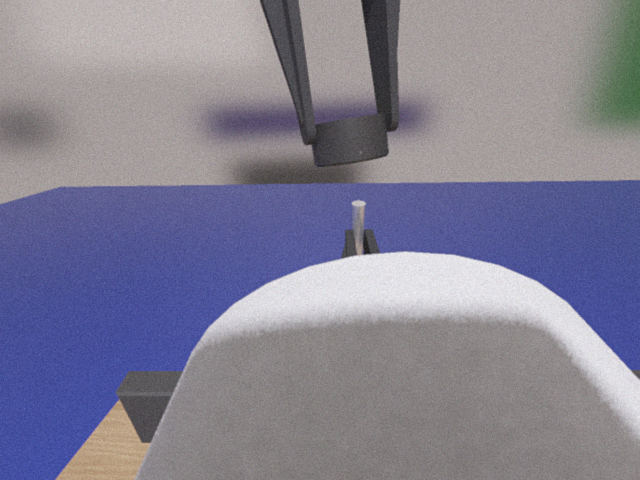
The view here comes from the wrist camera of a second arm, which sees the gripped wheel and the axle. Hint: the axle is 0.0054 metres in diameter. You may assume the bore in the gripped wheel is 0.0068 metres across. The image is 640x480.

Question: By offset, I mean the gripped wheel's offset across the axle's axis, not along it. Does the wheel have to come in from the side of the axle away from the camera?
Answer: Yes
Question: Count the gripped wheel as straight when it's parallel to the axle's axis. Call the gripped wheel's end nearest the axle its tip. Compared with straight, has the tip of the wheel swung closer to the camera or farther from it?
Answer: closer
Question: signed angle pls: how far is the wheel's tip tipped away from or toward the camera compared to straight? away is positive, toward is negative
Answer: -14.0°
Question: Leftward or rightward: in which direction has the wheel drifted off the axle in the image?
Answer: Leftward
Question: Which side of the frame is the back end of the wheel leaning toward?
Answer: Left
